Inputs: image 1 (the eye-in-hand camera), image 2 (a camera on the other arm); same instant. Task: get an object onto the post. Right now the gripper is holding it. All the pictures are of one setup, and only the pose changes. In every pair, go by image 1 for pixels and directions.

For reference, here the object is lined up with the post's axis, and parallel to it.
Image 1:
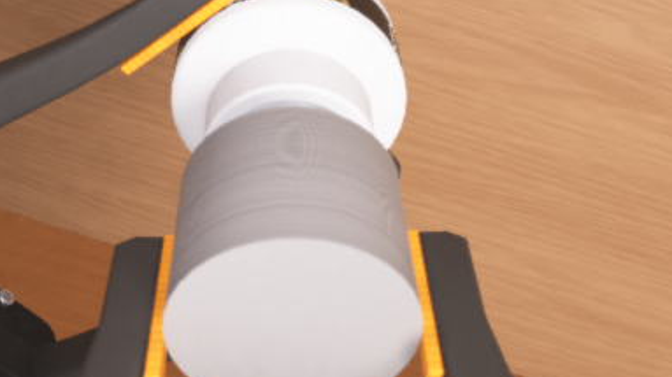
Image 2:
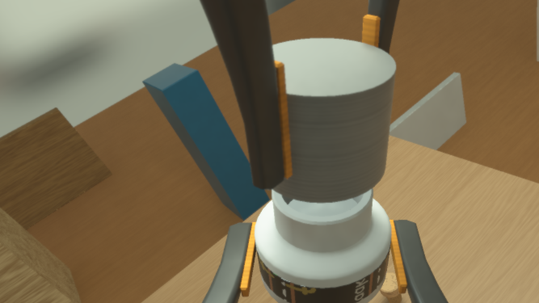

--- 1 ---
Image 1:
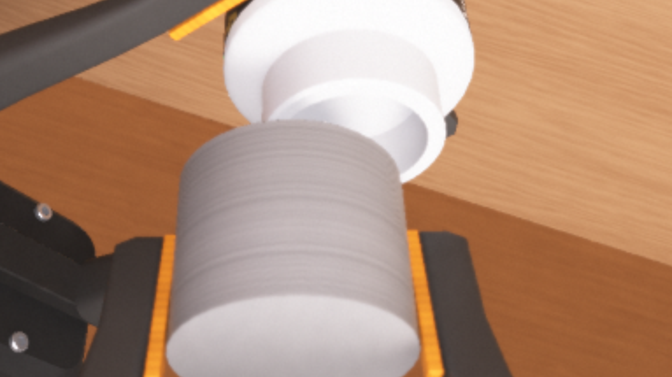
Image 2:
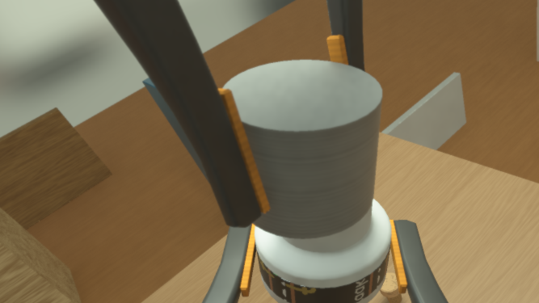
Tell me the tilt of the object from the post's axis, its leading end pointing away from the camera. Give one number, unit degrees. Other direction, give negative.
0
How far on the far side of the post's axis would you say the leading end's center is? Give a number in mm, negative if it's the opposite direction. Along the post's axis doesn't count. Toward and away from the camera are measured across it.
2

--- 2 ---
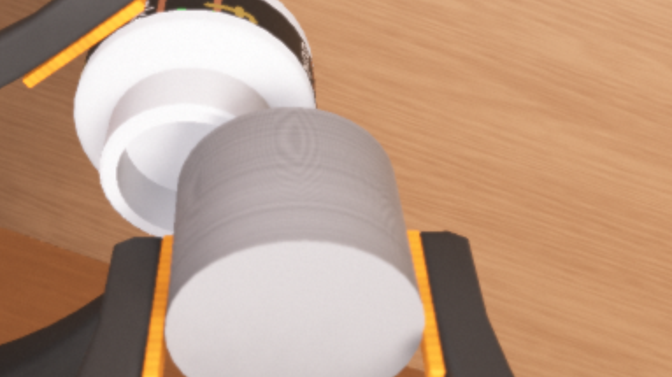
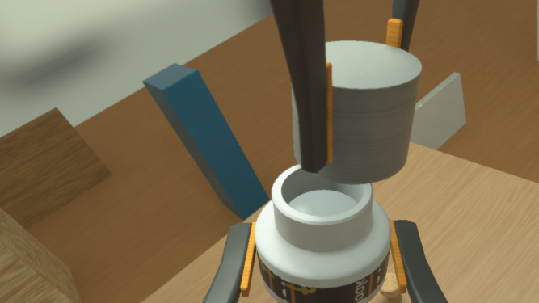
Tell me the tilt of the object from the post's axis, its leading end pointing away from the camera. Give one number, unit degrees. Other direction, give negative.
0
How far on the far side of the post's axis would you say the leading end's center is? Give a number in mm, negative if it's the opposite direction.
-1
